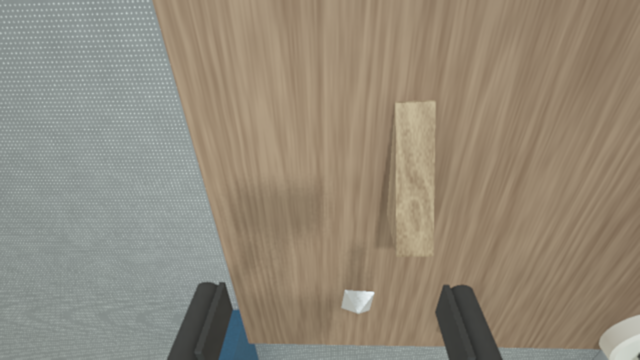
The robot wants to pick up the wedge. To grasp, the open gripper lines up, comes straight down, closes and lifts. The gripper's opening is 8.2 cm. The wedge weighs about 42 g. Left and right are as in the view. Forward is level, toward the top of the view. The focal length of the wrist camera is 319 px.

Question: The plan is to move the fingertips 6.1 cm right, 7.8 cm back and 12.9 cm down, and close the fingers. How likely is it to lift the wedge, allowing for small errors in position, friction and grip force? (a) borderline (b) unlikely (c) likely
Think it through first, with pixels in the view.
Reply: Open fingertips: [353, 225] and [449, 225]
Their height above the table: 0.5 cm
Way in: clear.
The fingers overlap it by 4.3 cm from their tips.
Width at the pads: 2.0 cm
Once gripped, the pads press on it about 5° from head-on.
Weight: about 42 g
Center of mass: [410, 191], 3.7 cm horizontally from the middle of where it's gripped
The pads can hold that.
Answer: c

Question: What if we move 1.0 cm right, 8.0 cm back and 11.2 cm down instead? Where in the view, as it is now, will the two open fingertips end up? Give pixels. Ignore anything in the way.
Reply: [293, 240] and [392, 240]

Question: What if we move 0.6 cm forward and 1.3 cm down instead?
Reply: [235, 259] and [432, 261]

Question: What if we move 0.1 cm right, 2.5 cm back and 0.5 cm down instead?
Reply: [243, 320] and [425, 323]

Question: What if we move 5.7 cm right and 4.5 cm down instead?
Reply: [364, 222] and [529, 223]
